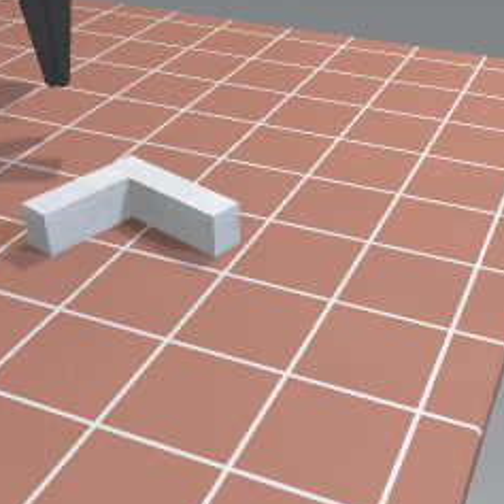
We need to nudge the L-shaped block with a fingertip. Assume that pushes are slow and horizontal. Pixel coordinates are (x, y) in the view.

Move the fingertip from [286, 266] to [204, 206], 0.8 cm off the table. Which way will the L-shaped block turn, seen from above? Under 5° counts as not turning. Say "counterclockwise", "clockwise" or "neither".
counterclockwise
